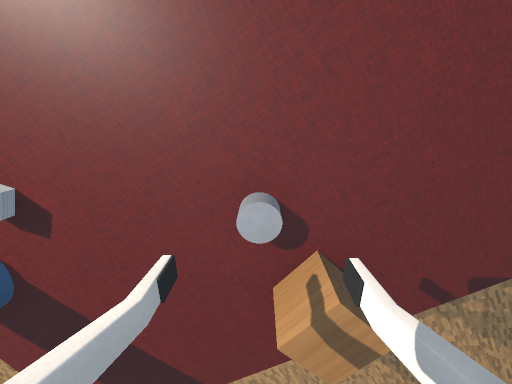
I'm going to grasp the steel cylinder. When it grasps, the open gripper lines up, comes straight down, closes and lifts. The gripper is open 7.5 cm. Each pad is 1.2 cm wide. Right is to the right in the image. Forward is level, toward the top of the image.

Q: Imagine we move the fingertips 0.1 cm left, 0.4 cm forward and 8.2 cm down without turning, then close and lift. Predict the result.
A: A finger catches its edge, and pushes it aside.

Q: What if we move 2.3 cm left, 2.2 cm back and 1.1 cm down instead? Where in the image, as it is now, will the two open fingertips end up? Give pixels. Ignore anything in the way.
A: (146, 285) and (287, 288)

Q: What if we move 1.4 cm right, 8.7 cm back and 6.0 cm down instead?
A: (231, 305) and (320, 307)

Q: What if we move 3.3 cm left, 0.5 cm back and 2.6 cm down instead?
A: (137, 243) and (267, 245)

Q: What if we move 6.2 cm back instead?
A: (190, 362) and (328, 365)

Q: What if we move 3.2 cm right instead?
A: (246, 267) and (416, 270)

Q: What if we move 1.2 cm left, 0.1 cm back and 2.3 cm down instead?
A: (170, 241) and (306, 242)

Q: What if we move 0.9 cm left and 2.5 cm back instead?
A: (163, 308) and (317, 311)

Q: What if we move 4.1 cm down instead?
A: (200, 224) and (319, 225)
